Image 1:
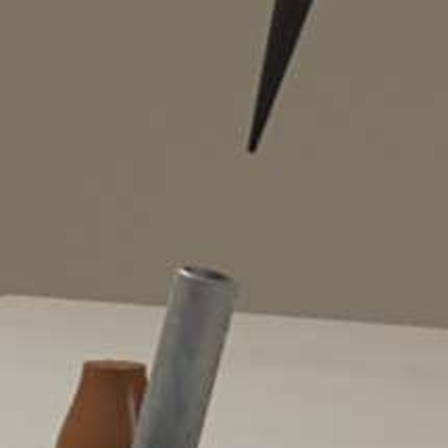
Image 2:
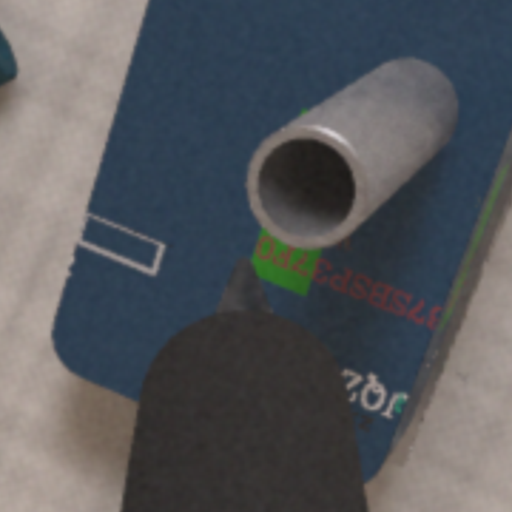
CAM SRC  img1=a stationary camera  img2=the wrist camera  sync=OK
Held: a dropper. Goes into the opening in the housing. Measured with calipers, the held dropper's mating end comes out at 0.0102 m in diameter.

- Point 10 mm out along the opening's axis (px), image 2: (282, 205)
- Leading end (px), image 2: (244, 266)

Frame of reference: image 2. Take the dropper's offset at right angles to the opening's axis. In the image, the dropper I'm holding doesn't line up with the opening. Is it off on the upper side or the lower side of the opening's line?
lower

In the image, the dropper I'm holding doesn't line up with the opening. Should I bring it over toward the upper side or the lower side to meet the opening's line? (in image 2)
upper
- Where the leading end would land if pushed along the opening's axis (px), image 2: (316, 207)
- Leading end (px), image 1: (250, 152)
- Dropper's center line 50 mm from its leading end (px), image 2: (244, 427)
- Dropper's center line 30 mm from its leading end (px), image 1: (285, 27)
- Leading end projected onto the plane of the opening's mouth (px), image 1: (219, 276)
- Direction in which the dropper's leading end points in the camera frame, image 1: [-0.26, 0.96, -0.08]
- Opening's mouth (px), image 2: (306, 188)

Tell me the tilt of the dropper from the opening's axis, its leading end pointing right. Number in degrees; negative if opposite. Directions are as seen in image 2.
-17

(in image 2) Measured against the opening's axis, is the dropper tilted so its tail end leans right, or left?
Right
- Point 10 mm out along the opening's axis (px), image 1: (219, 232)
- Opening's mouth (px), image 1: (209, 274)

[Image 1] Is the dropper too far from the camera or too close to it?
Too far from the camera, by 1.2 mm.

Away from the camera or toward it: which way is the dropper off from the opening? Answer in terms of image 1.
away
